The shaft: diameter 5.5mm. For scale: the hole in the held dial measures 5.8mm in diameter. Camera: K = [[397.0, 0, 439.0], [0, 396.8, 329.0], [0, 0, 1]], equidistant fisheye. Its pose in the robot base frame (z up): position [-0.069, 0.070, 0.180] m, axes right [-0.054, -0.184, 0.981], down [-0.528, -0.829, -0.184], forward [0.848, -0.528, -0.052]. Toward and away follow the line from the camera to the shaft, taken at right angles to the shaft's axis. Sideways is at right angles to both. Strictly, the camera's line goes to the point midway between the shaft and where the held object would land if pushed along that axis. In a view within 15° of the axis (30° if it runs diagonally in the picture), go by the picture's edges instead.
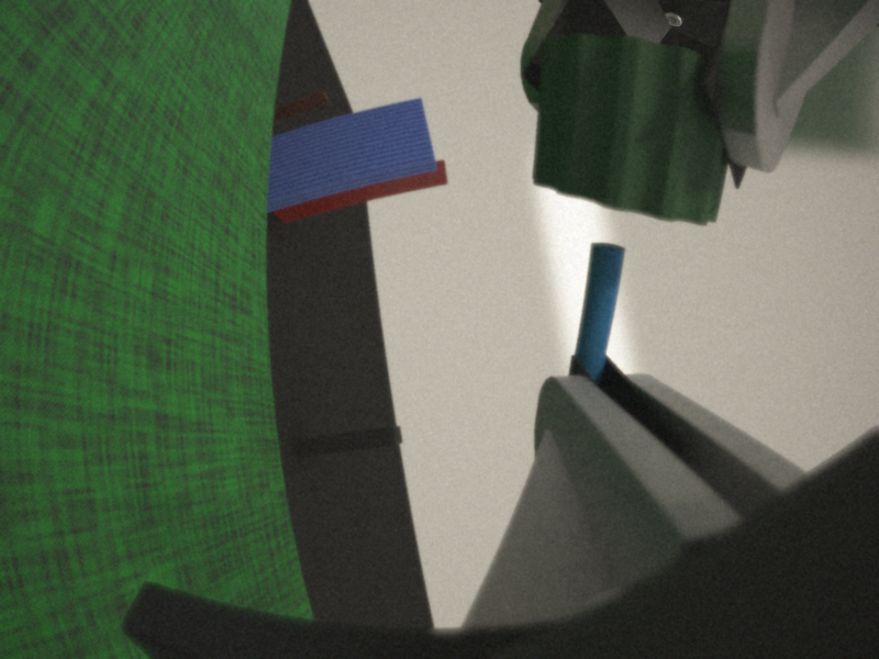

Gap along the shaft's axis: 8.0 mm
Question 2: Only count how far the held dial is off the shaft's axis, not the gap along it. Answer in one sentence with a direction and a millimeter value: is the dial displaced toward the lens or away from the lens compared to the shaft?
It is displaced 2.6 mm away from the lens.
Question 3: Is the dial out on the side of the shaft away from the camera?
Yes
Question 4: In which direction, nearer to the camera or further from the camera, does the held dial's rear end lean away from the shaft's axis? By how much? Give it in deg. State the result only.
Nearer, 5°
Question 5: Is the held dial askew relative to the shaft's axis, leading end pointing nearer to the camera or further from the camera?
Further
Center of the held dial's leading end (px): (624, 195)
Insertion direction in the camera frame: [-0.01, 0.91, 0.42]
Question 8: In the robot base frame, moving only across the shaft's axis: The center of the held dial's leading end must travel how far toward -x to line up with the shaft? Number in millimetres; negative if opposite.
1.4
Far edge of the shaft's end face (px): (608, 242)
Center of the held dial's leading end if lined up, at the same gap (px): (613, 194)
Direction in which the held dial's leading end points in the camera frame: [-0.03, 0.86, 0.51]
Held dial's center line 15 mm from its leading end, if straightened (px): (630, 100)
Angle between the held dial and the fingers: 32°
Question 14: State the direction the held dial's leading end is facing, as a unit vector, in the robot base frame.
[-0.02, -0.98, -0.22]
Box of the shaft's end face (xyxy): [590, 241, 625, 250]
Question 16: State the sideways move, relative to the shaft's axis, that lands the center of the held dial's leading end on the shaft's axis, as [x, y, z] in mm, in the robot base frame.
[-1.4, 0.7, -2.6]
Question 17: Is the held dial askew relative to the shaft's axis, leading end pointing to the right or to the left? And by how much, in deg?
Left, 4°
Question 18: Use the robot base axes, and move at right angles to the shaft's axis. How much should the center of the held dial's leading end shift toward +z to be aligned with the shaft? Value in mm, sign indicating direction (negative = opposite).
-2.6
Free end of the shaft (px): (607, 246)
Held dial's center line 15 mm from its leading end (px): (637, 100)
